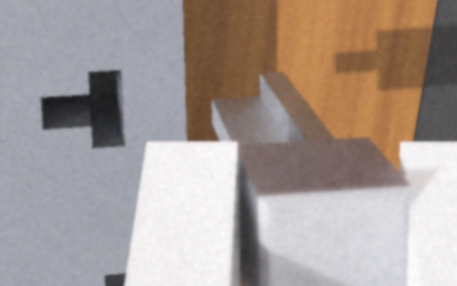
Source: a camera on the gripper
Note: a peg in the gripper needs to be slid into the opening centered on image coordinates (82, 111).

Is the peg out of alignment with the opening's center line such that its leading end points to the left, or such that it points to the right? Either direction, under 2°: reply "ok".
ok

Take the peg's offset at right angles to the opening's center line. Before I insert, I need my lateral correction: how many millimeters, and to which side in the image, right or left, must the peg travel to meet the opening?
29 mm, left

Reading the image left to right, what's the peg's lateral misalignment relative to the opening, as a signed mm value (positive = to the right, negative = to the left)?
+29 mm

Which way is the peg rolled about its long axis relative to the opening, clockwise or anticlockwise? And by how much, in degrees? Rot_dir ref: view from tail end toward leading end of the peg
0.0°

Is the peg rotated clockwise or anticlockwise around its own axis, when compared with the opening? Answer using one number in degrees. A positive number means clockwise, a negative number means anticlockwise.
0.0

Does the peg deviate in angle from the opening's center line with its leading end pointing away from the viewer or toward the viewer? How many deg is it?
Away, 4.4°
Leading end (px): (248, 109)
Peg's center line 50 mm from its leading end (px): (295, 192)
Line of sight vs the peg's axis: 16.2°
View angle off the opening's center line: 18.3°
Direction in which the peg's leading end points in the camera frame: [-0.17, -0.23, 0.96]
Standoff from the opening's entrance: 10 mm
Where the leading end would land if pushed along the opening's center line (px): (240, 93)
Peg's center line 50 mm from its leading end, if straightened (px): (304, 215)
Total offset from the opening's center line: 30 mm
